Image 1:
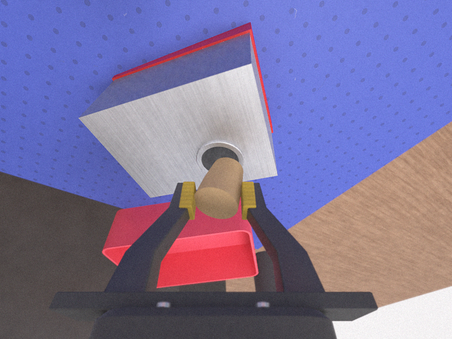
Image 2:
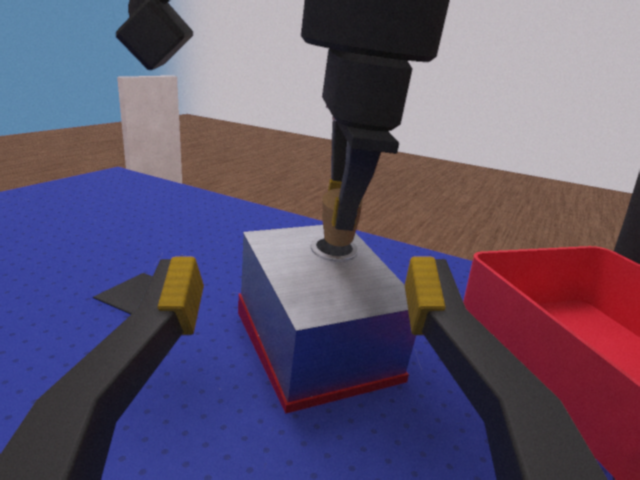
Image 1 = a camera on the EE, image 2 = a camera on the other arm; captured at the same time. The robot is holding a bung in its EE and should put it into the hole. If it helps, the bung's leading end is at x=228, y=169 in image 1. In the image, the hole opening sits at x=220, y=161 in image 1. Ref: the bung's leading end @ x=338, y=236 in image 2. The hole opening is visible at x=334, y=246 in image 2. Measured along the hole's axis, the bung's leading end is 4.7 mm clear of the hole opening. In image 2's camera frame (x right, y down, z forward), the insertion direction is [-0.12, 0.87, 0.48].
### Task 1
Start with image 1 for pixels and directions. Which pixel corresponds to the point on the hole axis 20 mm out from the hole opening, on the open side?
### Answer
x=217, y=184
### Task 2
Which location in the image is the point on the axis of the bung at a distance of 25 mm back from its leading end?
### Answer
x=217, y=197
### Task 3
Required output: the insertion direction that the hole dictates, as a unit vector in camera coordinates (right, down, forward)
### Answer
[0.06, -0.72, 0.69]
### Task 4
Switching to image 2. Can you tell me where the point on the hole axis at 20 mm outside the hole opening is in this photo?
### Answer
x=338, y=219
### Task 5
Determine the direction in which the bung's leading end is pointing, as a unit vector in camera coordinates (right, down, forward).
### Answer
[-0.05, 0.77, 0.64]
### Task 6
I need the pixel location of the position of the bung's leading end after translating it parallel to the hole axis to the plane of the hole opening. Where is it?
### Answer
x=338, y=242
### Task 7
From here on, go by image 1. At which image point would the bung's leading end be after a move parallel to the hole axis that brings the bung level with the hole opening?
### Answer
x=228, y=164
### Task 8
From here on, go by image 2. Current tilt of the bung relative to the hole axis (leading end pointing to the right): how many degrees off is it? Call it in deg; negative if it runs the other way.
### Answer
3
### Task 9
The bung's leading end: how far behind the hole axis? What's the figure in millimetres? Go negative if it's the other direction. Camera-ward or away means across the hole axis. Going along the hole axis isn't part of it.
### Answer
6
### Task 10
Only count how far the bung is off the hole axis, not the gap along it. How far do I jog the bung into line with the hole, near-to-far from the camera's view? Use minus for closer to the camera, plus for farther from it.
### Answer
-6 mm
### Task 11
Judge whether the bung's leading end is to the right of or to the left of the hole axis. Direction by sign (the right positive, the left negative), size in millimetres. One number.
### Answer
2
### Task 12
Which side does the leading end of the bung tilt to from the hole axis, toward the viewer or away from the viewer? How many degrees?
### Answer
away, 11°
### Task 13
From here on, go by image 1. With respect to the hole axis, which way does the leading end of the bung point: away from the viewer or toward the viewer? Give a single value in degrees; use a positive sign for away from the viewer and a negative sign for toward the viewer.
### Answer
4
